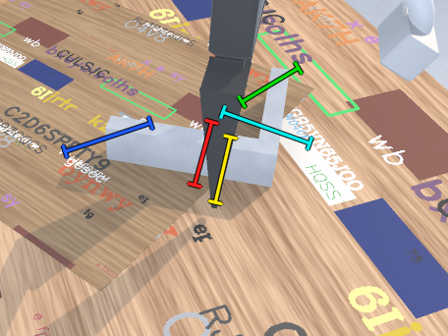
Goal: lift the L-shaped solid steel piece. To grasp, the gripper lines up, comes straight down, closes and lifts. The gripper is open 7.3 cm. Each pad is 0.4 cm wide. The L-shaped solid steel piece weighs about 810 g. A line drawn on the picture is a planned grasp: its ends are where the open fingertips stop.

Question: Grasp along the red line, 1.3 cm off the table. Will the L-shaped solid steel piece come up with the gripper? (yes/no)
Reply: yes
